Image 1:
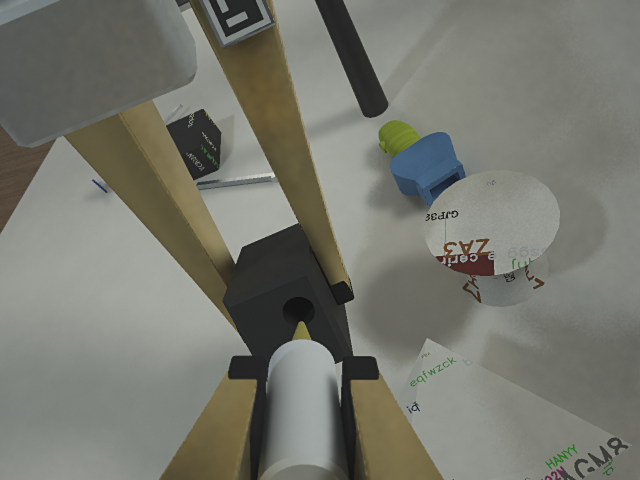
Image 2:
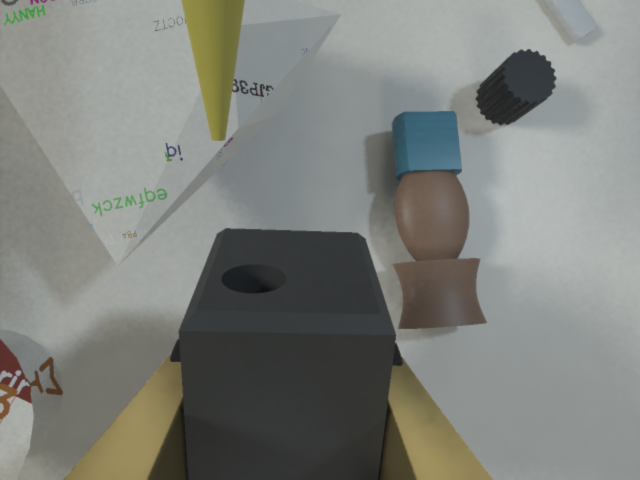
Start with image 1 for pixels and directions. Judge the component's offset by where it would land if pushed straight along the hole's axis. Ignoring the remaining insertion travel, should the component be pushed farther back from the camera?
Yes.

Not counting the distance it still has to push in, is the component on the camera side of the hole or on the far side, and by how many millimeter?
On the camera side, 8.1 mm.

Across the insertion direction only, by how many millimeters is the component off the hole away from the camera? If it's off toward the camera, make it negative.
-8.1 mm

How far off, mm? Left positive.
-0.9 mm
